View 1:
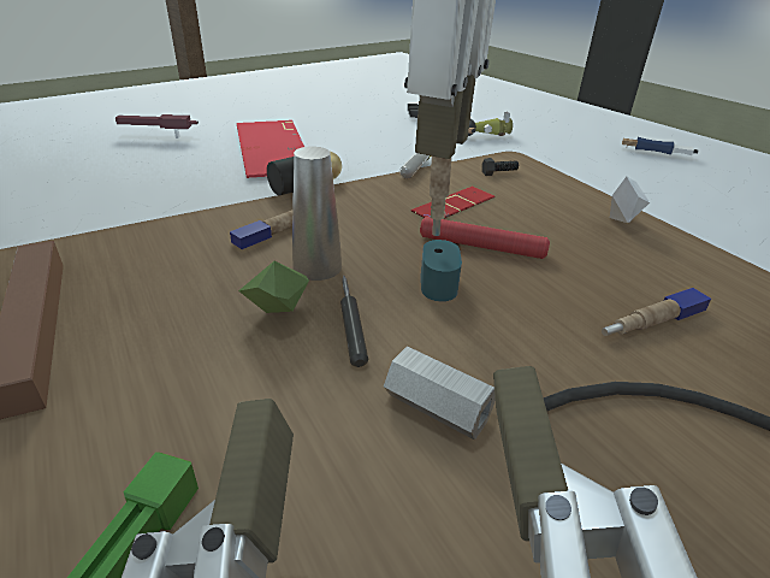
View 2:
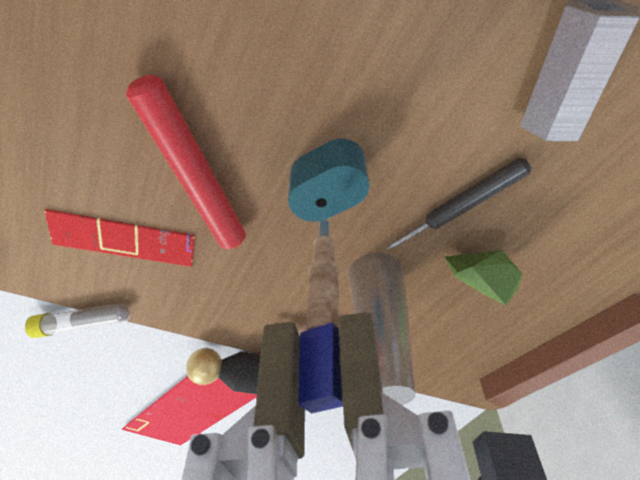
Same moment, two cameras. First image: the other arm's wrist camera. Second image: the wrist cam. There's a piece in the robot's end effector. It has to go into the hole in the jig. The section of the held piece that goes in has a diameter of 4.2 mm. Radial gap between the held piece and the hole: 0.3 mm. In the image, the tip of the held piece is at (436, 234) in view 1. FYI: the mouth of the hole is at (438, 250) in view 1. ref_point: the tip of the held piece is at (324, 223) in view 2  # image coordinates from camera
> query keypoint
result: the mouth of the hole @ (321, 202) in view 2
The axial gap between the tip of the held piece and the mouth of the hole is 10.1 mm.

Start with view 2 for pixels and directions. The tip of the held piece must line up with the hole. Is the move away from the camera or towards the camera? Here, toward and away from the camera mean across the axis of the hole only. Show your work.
View 2: tip at (324, 223), hole at (321, 202)
View 1: tip at (436, 234), hole at (438, 250)
Let g be the gap along the axis, d the offset away from view 2's camera, and s the offset to the right in view 2
s ≈ 1.0 mm
In view 2 it looks 7.9 mm out along the axis: 0.63 g + 0.78 d = 7.9
In view 1 it looks -2.2 mm across the axis (right is positive): -0.91 d - 0.41 s = -2.2
Solving: g = 10.1 mm, d = 2.0 mm
Answer: Towards
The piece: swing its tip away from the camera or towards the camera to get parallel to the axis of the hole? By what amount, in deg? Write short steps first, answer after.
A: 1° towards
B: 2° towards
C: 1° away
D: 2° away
If it were straight, the piece would be seen about 42° from end-on
It's seen about 44° from end-on
Its back end leans 44 - 42 = 2° away from the camera, so its tip points towards the camera
Answer: D
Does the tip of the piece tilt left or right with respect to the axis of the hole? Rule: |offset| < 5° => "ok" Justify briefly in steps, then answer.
Tip at (324, 223)
50 mm back along its center line: (322, 340)
If it were straight, that would be at (327, 336)
The difference has a component of 5.4 px left
At about 3.35 px/mm, that's 5.4 / 3.35 = 1.6 mm
Its back end leans asin(1.6 / 50) = 2° that way, so its tip points right
Answer: ok
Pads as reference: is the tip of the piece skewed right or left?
Right
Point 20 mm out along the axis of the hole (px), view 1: (442, 218)
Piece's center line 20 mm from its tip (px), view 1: (438, 199)
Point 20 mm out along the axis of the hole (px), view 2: (322, 238)
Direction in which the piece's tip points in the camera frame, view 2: [0.02, -0.73, 0.69]
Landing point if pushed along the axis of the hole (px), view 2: (324, 206)
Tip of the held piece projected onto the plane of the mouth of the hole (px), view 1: (434, 250)
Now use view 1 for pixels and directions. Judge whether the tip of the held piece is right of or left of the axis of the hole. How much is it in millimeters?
2.2 mm left
